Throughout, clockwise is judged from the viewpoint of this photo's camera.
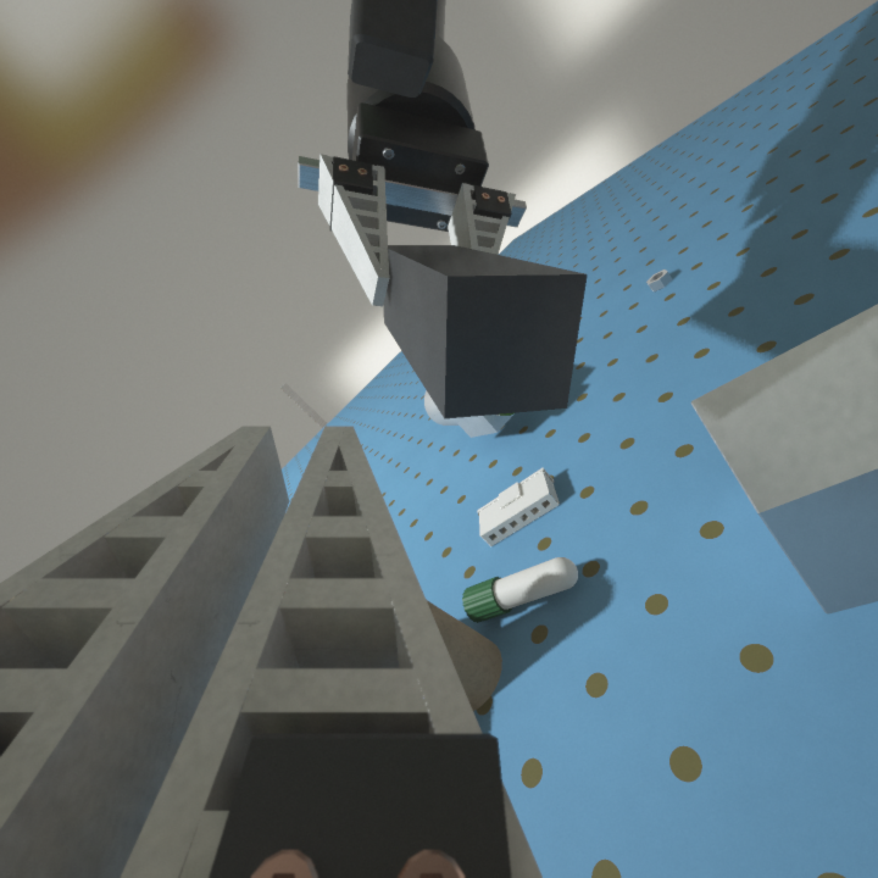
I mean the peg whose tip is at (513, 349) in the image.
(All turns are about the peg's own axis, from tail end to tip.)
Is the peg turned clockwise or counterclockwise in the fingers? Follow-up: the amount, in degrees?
8° counterclockwise

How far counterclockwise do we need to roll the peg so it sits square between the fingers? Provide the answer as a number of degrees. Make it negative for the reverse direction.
-8
